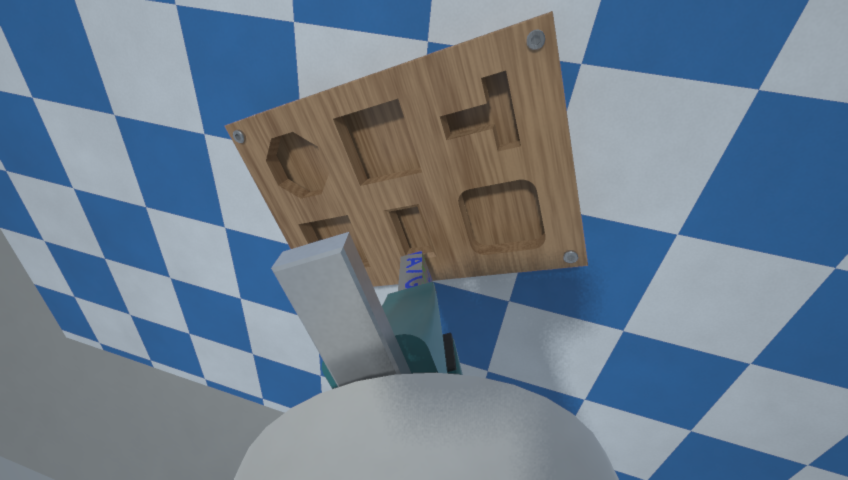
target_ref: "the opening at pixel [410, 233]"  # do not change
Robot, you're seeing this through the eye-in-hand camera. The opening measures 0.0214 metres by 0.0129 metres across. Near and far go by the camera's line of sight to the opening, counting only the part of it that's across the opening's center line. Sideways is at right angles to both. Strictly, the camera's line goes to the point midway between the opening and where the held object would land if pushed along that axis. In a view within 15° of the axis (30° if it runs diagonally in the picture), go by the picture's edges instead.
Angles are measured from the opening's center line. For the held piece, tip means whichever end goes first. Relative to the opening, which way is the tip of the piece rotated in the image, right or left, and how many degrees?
Left, 12.3 degrees
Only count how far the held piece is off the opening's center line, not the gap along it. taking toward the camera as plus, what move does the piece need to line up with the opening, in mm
+9 mm
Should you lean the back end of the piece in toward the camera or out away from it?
away
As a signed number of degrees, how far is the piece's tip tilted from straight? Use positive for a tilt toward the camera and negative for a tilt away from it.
-12.7°
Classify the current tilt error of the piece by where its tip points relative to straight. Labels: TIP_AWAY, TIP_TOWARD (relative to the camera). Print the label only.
TIP_AWAY
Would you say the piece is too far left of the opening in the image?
No
